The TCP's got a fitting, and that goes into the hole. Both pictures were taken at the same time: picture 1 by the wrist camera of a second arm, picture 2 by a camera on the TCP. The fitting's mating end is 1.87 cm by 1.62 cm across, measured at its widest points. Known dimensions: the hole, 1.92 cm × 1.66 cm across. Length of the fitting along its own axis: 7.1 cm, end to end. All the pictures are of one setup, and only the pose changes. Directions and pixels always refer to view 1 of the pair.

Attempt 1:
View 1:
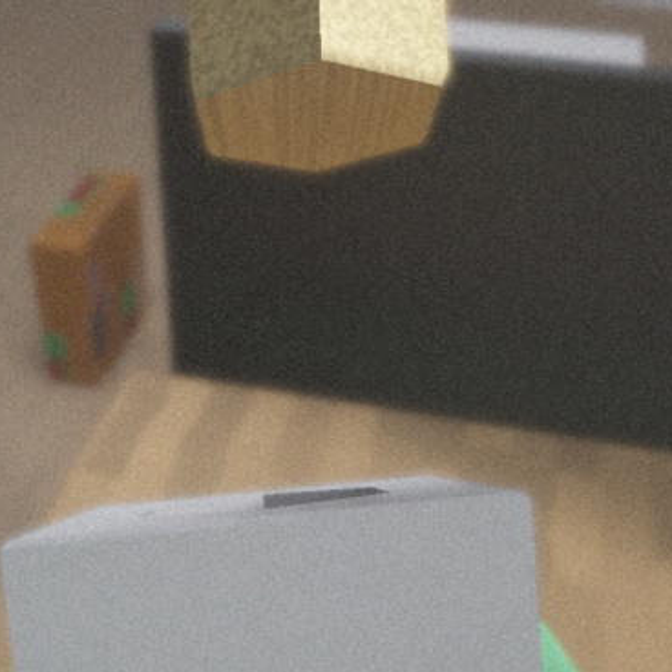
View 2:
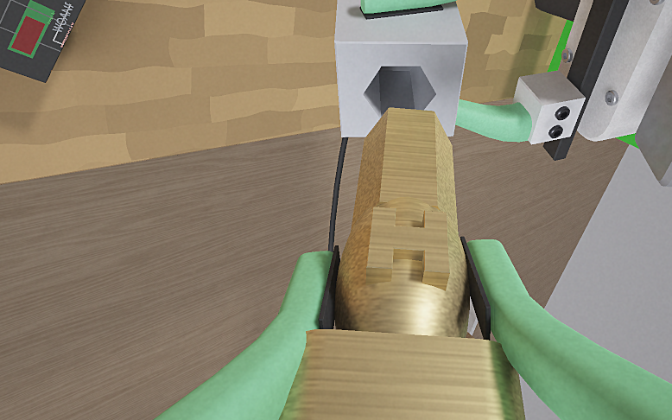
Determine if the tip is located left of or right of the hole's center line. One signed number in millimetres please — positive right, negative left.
+6.2
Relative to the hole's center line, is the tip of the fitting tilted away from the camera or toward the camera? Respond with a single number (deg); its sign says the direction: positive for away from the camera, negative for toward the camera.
-6
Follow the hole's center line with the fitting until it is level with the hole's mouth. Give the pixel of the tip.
(350, 492)
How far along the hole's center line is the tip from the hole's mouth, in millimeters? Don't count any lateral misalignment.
25.1 mm

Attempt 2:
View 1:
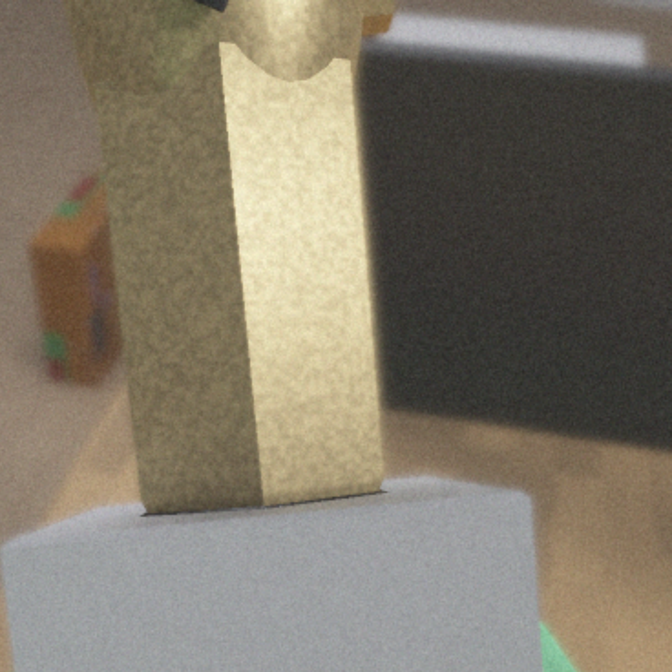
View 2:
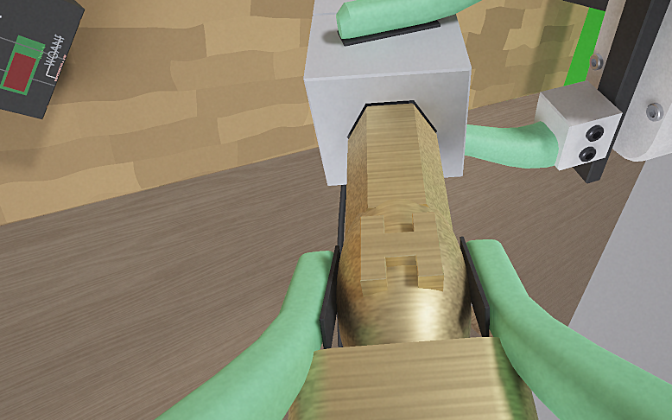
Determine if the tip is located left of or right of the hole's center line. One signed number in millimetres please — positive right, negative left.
0.0
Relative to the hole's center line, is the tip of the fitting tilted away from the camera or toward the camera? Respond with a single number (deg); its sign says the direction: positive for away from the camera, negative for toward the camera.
0
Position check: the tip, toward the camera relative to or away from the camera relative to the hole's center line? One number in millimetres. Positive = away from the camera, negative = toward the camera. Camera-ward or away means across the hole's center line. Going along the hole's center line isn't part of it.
0.0
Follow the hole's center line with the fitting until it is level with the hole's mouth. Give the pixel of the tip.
(263, 500)
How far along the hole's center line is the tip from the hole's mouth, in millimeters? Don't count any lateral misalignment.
0.1 mm

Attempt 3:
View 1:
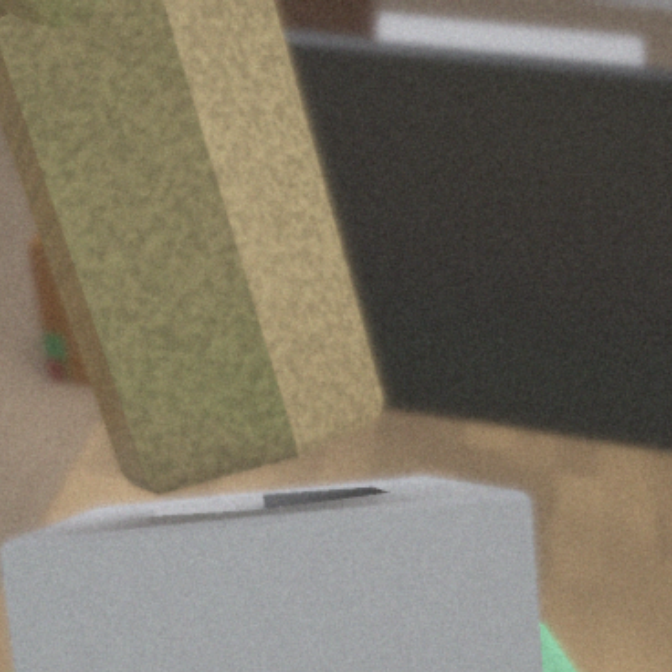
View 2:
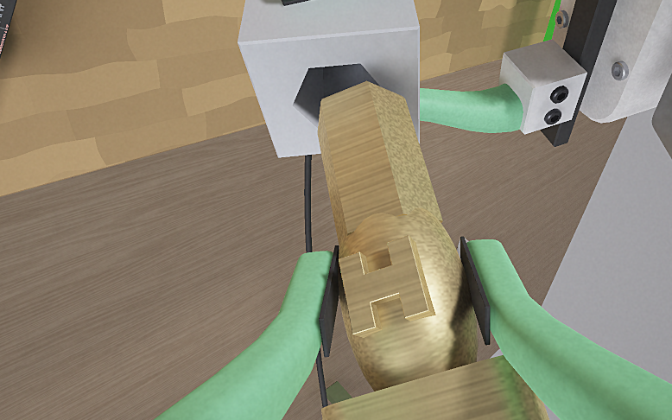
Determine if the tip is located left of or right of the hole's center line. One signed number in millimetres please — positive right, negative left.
-0.4
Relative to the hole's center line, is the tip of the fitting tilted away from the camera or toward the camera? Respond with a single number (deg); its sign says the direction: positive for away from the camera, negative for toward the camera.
+7
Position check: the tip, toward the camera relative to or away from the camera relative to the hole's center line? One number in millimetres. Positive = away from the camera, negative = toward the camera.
-3.5
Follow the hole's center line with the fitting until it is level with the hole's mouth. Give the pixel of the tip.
(257, 504)
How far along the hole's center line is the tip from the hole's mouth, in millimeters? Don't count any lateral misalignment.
3.5 mm
